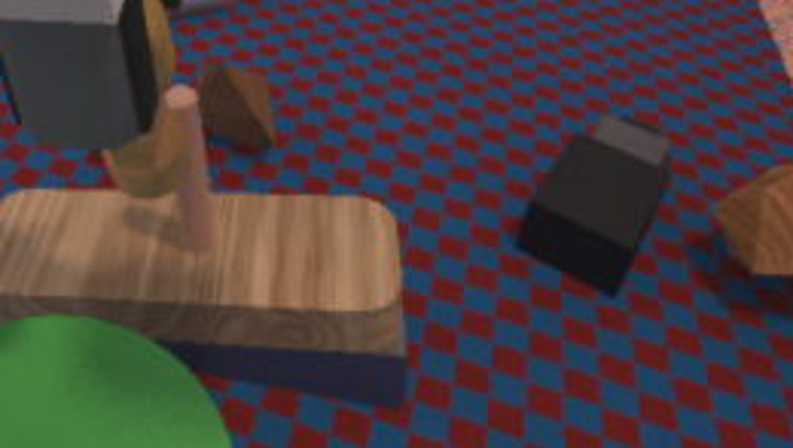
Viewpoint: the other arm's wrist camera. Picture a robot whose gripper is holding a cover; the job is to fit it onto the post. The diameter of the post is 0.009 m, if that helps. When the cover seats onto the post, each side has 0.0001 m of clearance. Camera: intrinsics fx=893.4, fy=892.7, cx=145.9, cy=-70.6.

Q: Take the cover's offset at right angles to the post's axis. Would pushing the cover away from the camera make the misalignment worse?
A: No

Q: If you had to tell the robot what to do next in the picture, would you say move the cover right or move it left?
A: I'd say move it right.

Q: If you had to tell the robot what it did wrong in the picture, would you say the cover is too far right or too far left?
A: I'd say it's too far left.

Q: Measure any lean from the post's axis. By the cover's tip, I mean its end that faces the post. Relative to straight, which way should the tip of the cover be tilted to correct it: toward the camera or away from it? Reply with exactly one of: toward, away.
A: toward

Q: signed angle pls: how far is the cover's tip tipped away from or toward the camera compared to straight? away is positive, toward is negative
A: +22°

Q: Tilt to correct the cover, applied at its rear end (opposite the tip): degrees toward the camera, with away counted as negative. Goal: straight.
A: -22°
